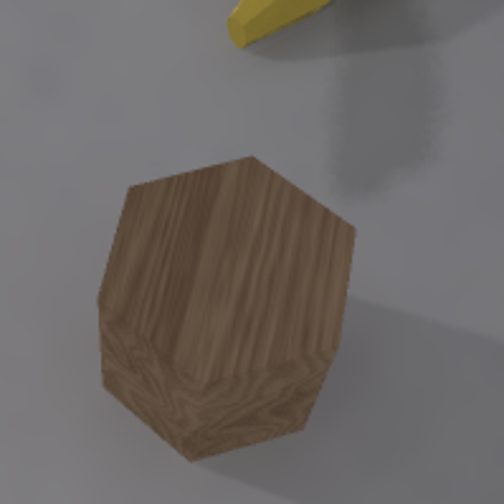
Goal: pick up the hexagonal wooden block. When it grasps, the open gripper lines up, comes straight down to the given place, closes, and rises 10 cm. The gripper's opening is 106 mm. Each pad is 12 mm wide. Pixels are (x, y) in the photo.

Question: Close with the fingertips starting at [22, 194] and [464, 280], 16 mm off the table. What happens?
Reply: A finger catches its edge, and pushes it aside.
